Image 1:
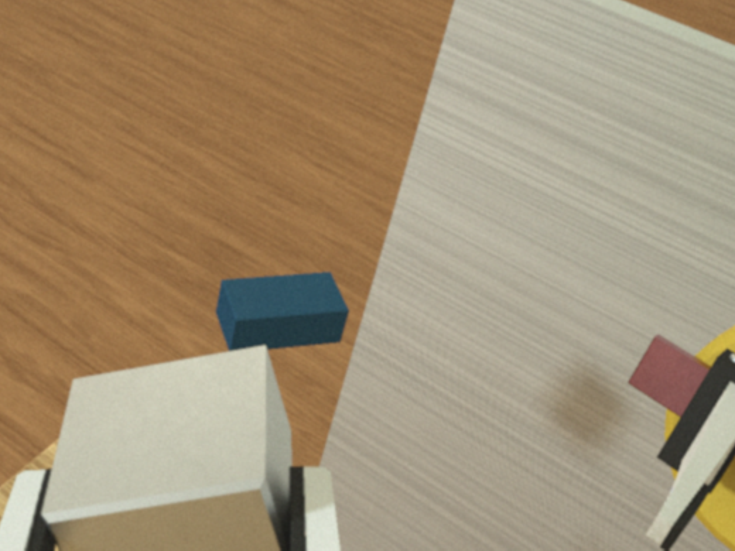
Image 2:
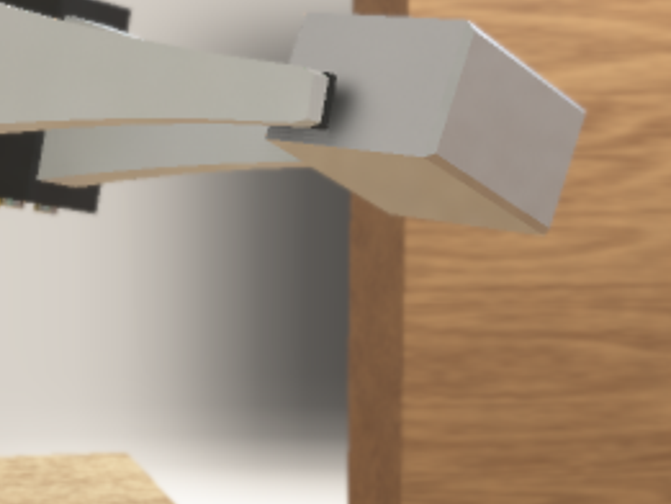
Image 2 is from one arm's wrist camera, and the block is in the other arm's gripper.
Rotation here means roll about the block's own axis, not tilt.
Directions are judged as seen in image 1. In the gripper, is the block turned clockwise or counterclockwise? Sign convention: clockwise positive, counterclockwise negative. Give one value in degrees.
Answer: -12
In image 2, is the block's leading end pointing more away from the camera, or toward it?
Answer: Toward
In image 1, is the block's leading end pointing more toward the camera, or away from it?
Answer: Away
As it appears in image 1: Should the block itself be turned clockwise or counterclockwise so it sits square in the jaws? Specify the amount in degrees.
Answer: 12° clockwise
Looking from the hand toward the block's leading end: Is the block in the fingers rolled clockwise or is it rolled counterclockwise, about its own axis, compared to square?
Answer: Counterclockwise
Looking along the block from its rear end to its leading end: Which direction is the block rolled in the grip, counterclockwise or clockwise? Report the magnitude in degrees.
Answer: 12° counterclockwise
